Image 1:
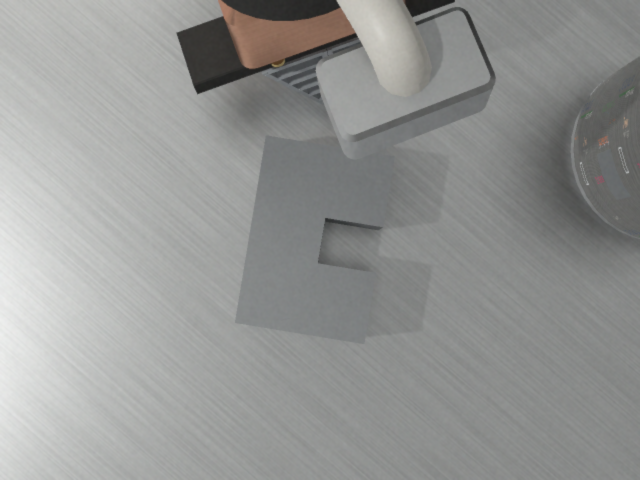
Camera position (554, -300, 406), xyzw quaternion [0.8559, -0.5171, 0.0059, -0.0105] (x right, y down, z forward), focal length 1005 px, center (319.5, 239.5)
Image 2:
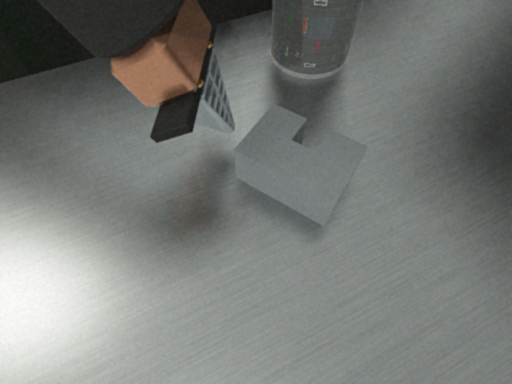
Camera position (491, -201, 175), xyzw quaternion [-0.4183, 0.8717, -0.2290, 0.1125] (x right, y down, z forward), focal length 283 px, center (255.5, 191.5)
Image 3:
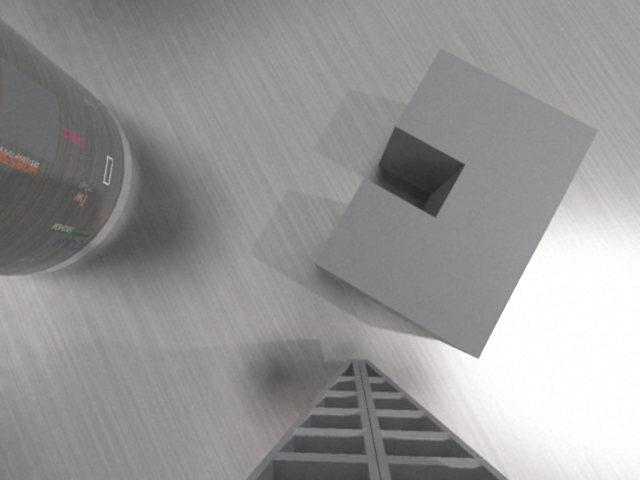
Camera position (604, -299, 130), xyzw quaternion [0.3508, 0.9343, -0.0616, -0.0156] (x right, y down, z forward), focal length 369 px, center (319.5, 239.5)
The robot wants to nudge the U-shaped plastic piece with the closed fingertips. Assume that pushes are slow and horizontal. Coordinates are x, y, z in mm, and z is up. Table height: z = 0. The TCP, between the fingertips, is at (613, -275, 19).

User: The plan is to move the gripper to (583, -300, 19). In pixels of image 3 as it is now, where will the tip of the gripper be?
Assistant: (374, 238)

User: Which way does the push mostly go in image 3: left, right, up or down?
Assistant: up

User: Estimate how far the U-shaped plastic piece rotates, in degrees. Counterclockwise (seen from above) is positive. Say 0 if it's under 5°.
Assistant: -11

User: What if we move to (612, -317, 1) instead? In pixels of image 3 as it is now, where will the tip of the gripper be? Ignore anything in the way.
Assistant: (275, 262)

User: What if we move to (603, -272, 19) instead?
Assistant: (389, 354)

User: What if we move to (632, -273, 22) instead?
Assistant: (312, 423)
